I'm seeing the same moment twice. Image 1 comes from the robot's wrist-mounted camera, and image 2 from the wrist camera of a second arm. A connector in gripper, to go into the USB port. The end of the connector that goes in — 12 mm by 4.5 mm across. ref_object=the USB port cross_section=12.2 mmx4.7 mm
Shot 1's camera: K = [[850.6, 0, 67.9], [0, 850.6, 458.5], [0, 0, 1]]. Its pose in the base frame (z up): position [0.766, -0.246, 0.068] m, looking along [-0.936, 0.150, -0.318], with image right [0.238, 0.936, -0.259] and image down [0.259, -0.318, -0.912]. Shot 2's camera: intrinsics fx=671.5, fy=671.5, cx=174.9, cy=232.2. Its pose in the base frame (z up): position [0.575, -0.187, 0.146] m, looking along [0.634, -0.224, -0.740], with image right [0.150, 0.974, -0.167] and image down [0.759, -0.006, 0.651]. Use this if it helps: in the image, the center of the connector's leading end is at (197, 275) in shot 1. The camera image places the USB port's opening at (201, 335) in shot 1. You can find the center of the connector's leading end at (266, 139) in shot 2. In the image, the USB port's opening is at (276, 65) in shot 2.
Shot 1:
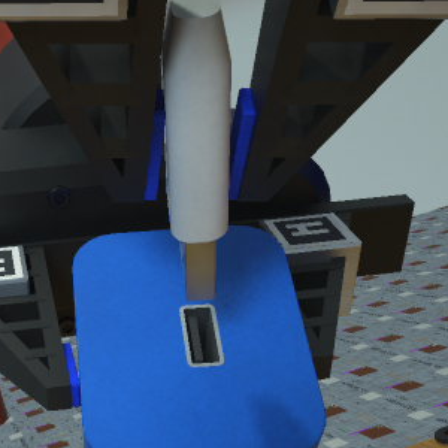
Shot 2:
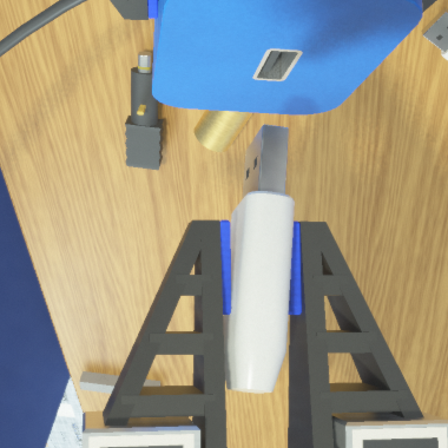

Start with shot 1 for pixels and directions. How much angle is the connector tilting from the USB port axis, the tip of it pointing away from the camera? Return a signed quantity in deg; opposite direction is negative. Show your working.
If it were straight, the connector would be seen about 44° from end-on
It's seen about 50° from end-on
Its rear end leans 50 - 44 = 6° away from the camera, so its tip points toward the camera
=> -6
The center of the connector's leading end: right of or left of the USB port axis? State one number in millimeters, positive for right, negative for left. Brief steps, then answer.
Tip at (197, 275), USB port at (201, 335)
Gap along the axis ≈ 13.7 mm
Pushed straight in, it lands at (190, 332)
Its miss has a component of 10.9 px left
Scale that way ≈ 5.92 px/mm
Offset = 10.9 / 5.92 = 1.8 mm
=> -1.8
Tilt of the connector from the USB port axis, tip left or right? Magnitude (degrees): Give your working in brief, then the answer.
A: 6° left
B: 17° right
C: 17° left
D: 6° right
Tip at (197, 275)
30 mm back along its center line: (195, 95)
If it were straight, that would be at (217, 107)
The difference has a component of 23.7 px left
At about 7.85 px/mm, that's 23.7 / 7.85 = 3.0 mm
Its rear end leans asin(3.0 / 30) = 6° that way, so its tip points right
=> D
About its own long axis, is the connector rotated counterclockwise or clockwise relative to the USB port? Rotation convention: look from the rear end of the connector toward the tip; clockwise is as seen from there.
Clockwise
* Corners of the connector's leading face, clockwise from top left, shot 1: (180, 252), (208, 249), (215, 300), (185, 302)
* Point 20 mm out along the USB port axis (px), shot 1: (213, 248)
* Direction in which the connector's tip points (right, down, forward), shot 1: [0.13, 0.61, 0.78]
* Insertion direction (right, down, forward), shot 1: [0.04, 0.53, 0.85]
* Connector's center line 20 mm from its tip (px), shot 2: (258, 251)
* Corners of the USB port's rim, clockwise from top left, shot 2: (271, 50), (298, 52), (281, 79), (256, 78)
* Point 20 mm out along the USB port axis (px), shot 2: (275, 176)
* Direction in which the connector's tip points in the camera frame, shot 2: [0.10, -0.96, 0.27]
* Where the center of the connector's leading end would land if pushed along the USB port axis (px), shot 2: (267, 63)
